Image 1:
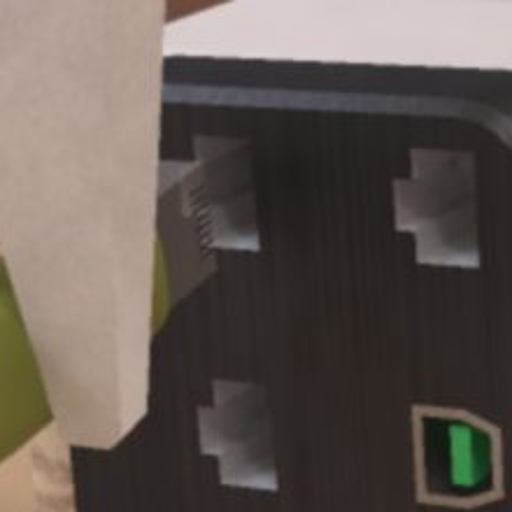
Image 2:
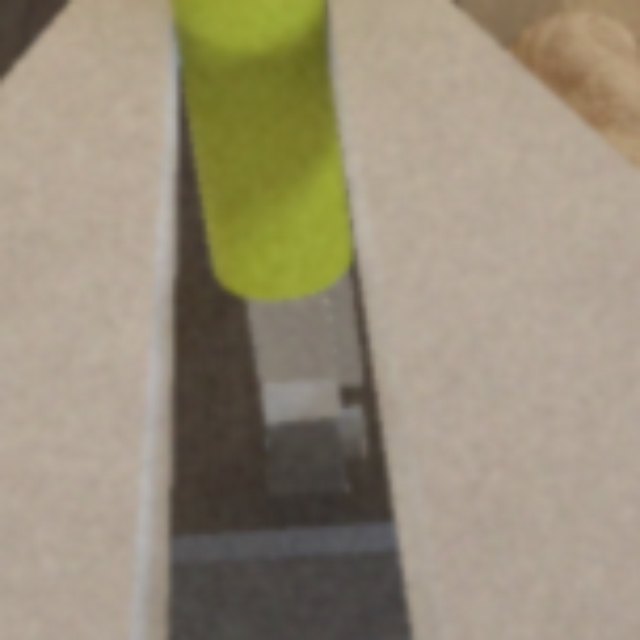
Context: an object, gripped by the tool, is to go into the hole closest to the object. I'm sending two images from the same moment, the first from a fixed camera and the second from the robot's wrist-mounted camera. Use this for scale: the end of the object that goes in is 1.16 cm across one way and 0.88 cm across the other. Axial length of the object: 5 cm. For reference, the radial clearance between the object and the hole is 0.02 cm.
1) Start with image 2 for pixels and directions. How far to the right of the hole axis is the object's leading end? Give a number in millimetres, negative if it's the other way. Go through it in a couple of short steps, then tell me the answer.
Leading end at [300, 371], hole at [303, 434]
Gap along the axis ≈ 8.9 mm
Pushed straight in, it lands at [303, 435]
Its miss has a component of 0.0 px to the left
Scale that way ≈ 10.78 px/mm
Offset = 0.0 / 10.78 = 0.0 mm
Final answer: 0.0
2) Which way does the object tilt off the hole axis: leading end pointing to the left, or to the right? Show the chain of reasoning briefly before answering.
Leading end at [300, 371]
30 mm back along its center line: [261, 98]
If it were straight, that would be at [288, 123]
The difference has a component of 25.6 px to the left
At about 12.39 px/mm, that's 25.6 / 12.39 = 2.1 mm
Its back end leans asin(2.1 / 30) = 4° that way, so its leading end points to the right
Final answer: right
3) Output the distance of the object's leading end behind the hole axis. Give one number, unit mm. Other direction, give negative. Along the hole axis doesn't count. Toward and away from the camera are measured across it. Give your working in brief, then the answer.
Image 2: leading end at [300, 371], hole at [303, 434]
Image 1: leading end at [182, 213], hole at [226, 193]
Let g be the gap along the axis, d the offset away from image 2's camera, and s the offset to the right in image 2
s ≈ 0.0 mm
In image 2 it looks 5.3 mm out along the axis: 0.6 g + 0.8 d = 5.3
In image 1 it looks 0.0 mm across the axis (down is positive): 0.9 d - 0.44 s = 0.0
Solving: g = 8.8 mm, d = 0.0 mm
Final answer: 0.0
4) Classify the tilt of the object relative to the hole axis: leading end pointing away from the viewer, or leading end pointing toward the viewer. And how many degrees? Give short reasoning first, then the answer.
If it were straight, the object would be seen about 39° from end-on
It's seen about 45° from end-on
Its back end leans 45 - 39 = 6° away from the viewer, so its leading end points toward the viewer
Final answer: toward, 6 degrees
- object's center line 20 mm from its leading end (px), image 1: [90, 286]
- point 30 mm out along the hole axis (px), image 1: [70, 266]
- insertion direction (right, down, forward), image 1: [0.44, -0.29, 0.85]
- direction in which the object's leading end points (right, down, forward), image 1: [0.37, -0.40, 0.84]
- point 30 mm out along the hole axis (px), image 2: [291, 203]
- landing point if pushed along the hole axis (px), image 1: [226, 193]
